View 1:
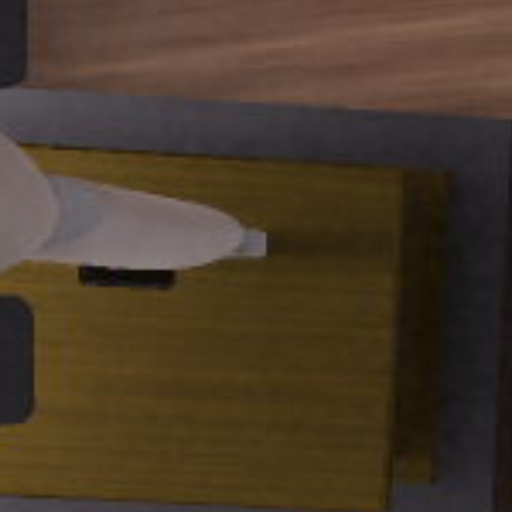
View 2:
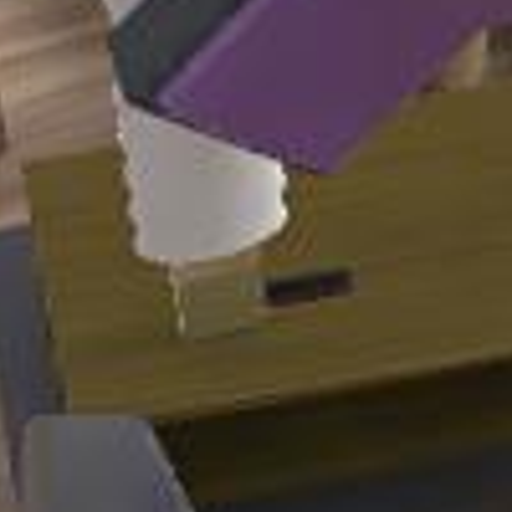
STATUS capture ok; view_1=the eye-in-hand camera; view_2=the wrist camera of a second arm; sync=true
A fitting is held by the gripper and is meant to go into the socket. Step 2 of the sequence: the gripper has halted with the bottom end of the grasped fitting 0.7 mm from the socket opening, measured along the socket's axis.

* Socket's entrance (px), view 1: x=127, y=269
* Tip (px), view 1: x=224, y=245
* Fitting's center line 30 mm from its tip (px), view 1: x=73, y=223
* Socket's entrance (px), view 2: x=307, y=287
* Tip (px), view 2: x=220, y=322
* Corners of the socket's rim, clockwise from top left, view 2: x=263, y=284, x=344, y=270, x=351, y=290, x=268, y=305
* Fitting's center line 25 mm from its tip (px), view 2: x=204, y=167
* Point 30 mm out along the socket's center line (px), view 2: x=308, y=73
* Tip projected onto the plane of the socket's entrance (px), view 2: x=221, y=327
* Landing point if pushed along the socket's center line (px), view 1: x=227, y=245

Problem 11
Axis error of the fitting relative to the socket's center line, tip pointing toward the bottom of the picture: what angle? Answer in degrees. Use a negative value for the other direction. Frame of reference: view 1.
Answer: 4.0

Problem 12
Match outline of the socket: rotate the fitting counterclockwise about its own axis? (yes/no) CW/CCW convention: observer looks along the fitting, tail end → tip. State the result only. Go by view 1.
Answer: No

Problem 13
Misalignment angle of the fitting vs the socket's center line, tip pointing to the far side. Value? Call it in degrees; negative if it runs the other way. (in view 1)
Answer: 3.4

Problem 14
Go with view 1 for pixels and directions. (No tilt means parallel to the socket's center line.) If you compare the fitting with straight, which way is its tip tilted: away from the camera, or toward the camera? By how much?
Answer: Away from the camera, 3.4 degrees

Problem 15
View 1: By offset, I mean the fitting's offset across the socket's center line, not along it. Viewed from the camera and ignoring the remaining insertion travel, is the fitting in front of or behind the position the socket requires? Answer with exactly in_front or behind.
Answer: in_front

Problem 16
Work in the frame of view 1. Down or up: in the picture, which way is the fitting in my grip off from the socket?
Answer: up

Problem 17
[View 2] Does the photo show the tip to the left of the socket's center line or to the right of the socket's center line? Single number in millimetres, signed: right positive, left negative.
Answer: -8.1
